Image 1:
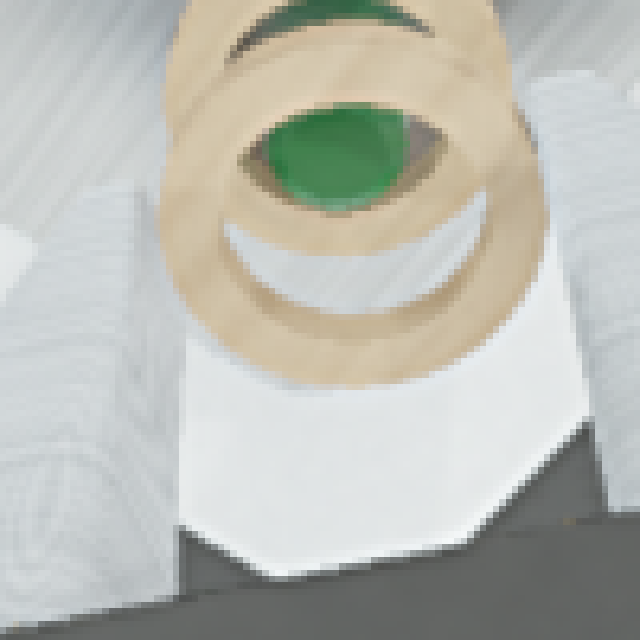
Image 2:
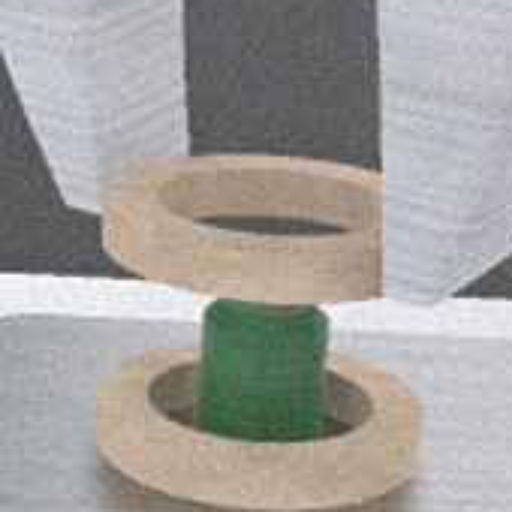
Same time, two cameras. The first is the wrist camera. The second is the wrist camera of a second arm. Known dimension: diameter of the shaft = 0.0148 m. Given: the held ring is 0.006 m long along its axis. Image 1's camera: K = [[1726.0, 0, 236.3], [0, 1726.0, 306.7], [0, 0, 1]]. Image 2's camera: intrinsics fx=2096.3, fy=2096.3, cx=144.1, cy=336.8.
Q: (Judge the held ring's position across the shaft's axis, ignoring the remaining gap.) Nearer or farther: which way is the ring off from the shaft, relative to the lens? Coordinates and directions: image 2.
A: Nearer
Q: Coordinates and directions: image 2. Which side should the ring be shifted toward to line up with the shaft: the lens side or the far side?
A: the far side
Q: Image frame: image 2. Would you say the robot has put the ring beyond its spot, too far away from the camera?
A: No
